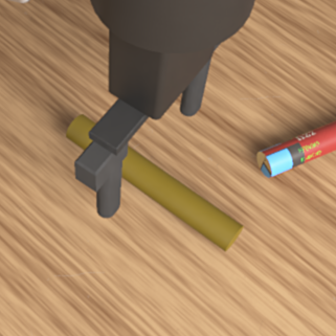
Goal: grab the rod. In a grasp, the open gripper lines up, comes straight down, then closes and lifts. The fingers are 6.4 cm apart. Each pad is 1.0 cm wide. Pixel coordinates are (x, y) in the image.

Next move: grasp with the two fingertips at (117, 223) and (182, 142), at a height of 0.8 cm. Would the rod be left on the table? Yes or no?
No
